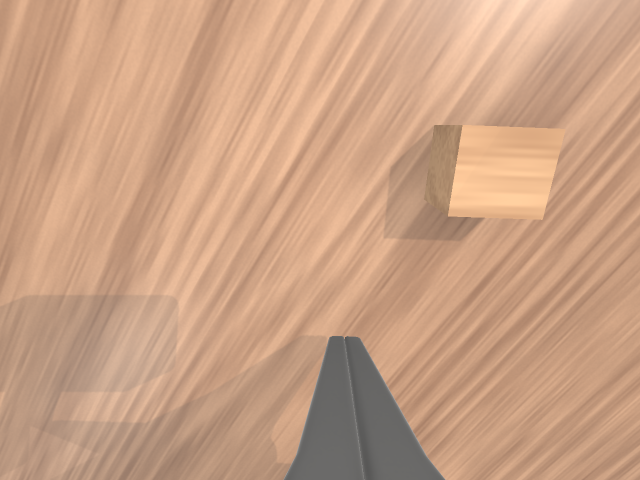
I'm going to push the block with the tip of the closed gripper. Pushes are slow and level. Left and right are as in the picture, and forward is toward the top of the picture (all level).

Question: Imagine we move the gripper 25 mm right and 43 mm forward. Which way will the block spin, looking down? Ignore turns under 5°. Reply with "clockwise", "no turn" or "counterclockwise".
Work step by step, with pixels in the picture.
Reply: The push goes from [344, 342] to [445, 199].
In the picture, it goes mostly up.
The center of mass is at [484, 169]. Projected to the push's height, it's at [493, 171].
The push's line passes left of the center of mass.
Pushing up, left of the center of mass, turns it clockwise.
Answer: clockwise

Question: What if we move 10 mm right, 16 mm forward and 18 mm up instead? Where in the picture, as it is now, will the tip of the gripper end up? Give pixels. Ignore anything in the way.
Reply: [395, 333]

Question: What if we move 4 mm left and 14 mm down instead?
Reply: [330, 316]

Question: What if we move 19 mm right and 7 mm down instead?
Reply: [403, 329]
